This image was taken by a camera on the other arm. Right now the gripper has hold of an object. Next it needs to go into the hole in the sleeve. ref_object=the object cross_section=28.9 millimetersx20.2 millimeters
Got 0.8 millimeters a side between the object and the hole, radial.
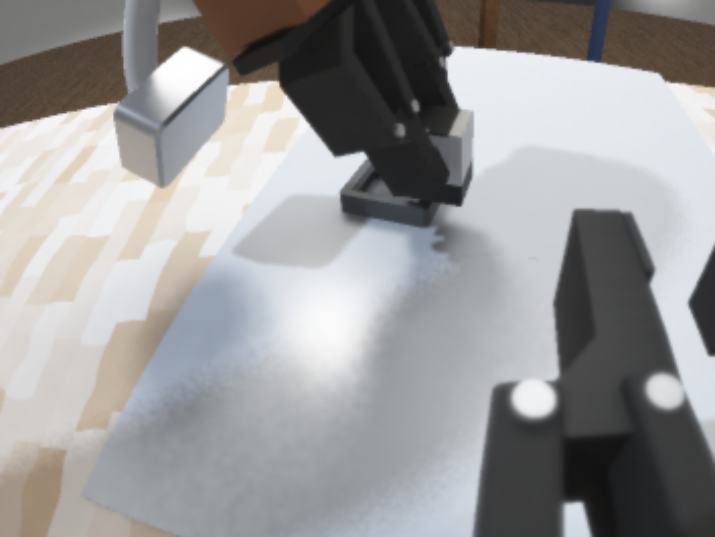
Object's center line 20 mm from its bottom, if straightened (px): x=436, y=147
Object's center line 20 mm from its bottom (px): x=434, y=152

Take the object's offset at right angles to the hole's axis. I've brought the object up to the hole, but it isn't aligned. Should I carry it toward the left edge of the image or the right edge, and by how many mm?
The left edge, 18.7 mm

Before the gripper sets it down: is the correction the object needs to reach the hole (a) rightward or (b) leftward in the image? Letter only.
b
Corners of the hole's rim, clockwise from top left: x=374, y=165, x=432, y=175, x=418, y=199, x=356, y=188
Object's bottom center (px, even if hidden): x=435, y=187

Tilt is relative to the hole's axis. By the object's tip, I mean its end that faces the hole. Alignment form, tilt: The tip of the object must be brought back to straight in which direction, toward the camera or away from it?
The tip must be brought back 9° toward the camera.

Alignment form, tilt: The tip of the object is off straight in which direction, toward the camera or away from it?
The tip is off straight by 9° away from the camera.

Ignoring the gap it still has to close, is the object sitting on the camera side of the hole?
Yes

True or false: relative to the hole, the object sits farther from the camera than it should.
False
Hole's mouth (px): x=394, y=181

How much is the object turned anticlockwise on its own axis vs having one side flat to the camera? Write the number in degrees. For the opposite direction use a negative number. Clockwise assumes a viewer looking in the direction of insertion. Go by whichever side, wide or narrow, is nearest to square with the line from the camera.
-18

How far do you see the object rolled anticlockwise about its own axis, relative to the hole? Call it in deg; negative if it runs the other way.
0
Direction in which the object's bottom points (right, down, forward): [0.02, 0.62, 0.78]
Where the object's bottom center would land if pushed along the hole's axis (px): x=435, y=199
